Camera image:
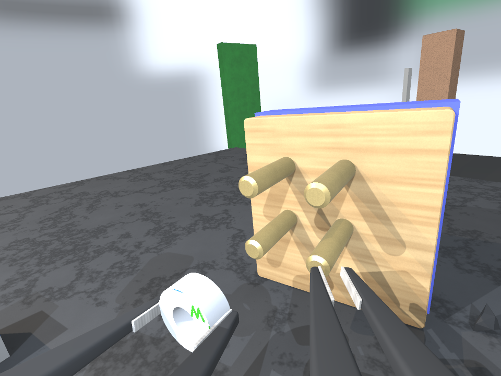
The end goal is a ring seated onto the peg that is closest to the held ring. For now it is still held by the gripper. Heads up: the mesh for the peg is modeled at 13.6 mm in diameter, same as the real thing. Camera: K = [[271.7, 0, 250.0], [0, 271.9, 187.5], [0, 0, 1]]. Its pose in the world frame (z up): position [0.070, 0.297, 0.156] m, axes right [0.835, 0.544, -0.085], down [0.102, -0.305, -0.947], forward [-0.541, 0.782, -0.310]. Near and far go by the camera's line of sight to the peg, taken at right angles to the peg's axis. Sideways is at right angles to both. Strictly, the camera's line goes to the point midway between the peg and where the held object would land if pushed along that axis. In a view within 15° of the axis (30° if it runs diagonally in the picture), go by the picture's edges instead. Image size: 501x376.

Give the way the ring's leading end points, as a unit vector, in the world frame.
[-0.01, 1.00, -0.04]
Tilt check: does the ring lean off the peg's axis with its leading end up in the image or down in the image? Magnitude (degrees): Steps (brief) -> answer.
Leading end at (204, 302)
10 mm back along its center line: (190, 316)
If it were straight, that would be at (190, 316)
The difference has a component of 0.3 px up in the image
At about 2.21 px/mm, that's 0.3 / 2.21 = 0.1 mm
Its tail end leans asin(0.1 / 10) = 1° that way, so its leading end points down in the image
Answer: Down, 1°
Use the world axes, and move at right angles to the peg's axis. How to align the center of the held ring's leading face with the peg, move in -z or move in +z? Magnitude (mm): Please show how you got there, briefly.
Move down in the image ≈ -3.2 mm, along [0.73, 0.00, -0.69]
Move away from the camera ≈ -3.1 mm, along [-0.69, 0.00, -0.73]
z: -3.2 × -0.69 + -3.1 × -0.73 = 4.5 mm
Answer: +z, 4.5 mm
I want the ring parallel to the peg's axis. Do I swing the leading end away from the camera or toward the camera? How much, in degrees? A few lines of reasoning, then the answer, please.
If it were straight, the ring would be seen about 59° from end-on
It's seen about 57° from end-on
Its tail end leans 59 - 57 = 2° toward the camera, so its leading end points away from the camera
Answer: Toward, 2°
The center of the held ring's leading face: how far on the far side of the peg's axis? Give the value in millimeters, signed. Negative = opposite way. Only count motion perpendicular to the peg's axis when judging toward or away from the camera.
3.1
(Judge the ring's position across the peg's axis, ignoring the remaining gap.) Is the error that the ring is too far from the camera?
Yes
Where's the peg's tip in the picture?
(252, 251)
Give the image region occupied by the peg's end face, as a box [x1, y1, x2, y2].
[245, 244, 258, 258]
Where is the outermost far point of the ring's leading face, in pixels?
(191, 315)
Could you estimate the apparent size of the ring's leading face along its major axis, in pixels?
68 px
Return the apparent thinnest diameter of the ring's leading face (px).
39 px
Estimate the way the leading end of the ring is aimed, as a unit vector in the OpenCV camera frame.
[0.53, -0.27, 0.80]
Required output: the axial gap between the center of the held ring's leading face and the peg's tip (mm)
44.1 mm
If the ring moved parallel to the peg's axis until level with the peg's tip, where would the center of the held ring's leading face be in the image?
(252, 257)
